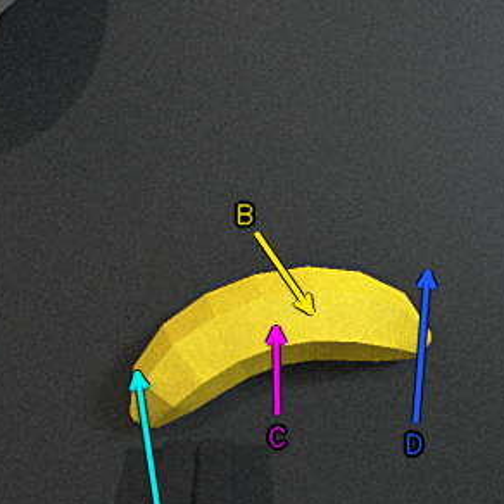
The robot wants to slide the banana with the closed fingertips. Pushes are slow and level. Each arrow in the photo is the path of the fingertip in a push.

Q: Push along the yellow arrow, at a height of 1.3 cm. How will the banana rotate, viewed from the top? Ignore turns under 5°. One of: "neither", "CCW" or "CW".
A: CW

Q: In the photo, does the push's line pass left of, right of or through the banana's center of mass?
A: Right of it

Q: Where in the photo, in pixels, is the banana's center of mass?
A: (271, 334)

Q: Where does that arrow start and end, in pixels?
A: From (257, 234) to (310, 311)
